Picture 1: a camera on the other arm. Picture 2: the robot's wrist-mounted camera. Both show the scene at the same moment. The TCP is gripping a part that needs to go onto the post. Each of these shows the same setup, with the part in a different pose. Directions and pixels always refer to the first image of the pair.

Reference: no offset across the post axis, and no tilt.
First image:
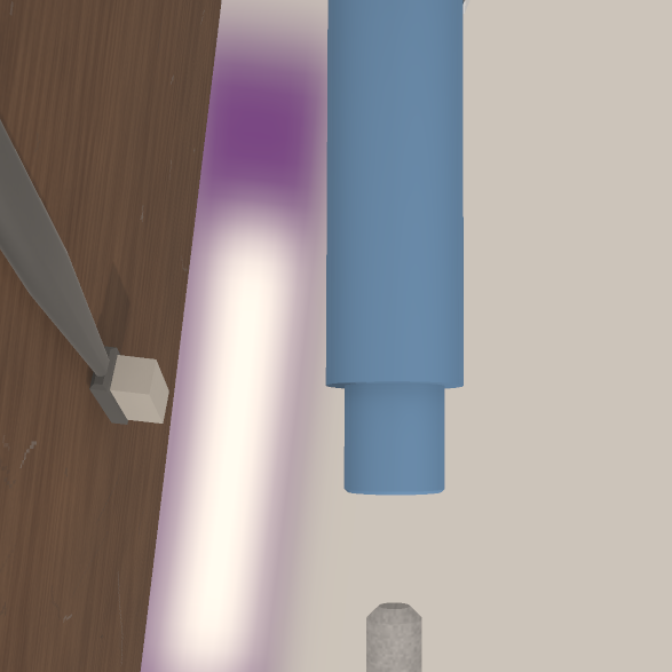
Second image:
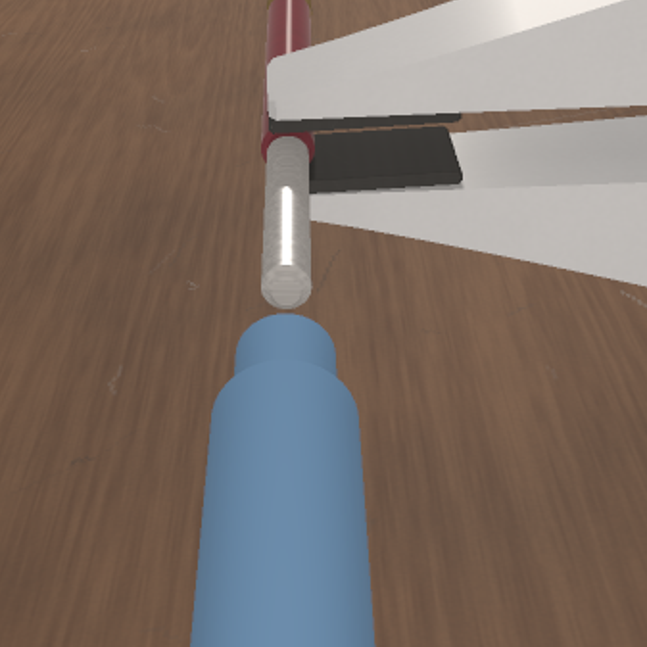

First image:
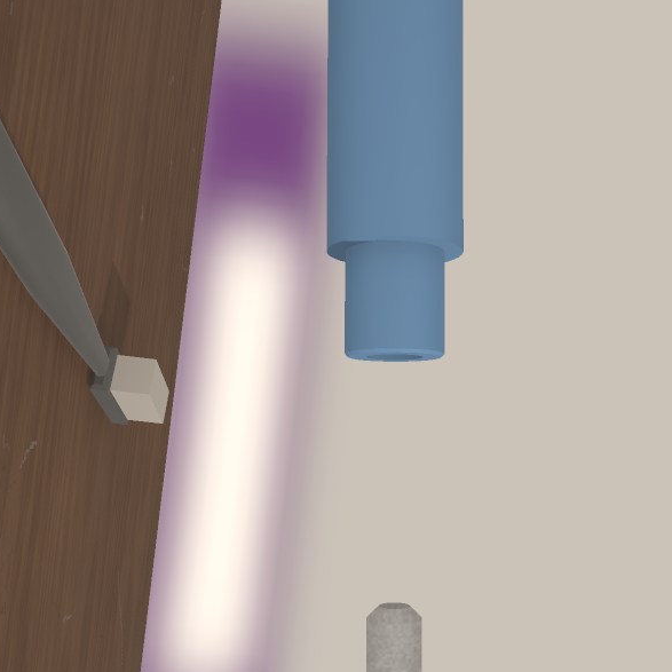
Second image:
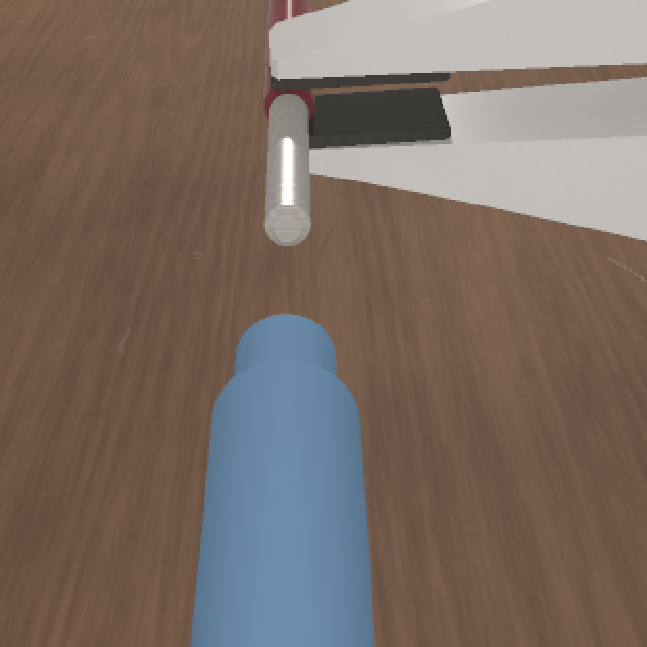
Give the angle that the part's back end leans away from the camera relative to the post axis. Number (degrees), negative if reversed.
0.0

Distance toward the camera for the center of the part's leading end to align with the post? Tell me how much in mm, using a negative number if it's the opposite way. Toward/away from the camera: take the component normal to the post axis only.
0.0

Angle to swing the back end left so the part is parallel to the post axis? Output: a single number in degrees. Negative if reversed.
0.0

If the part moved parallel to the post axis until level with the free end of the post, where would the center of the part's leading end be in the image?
[394, 605]

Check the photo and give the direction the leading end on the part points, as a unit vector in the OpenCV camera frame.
[0.00, 1.00, -0.03]
